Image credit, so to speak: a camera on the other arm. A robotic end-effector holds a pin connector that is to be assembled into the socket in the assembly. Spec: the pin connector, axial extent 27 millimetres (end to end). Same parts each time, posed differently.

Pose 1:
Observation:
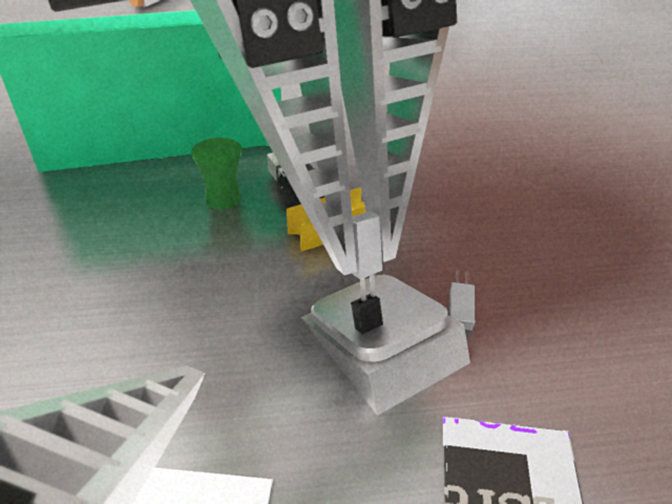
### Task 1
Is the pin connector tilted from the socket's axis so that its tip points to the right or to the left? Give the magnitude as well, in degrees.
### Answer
left, 4°
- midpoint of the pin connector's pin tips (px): (368, 297)
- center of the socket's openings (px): (365, 299)
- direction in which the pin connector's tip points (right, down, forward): [0.08, 0.88, 0.48]

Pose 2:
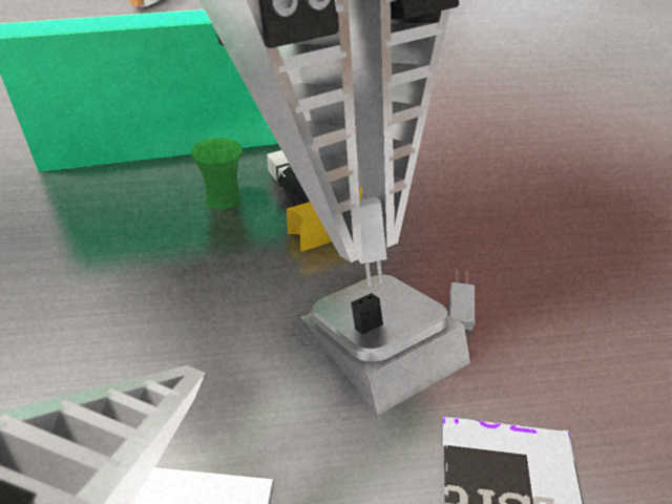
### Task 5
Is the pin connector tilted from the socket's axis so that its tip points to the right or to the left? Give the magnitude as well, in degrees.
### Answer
left, 1°
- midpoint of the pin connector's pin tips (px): (375, 284)
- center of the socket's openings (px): (365, 299)
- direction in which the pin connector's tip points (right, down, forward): [0.13, 0.88, 0.46]
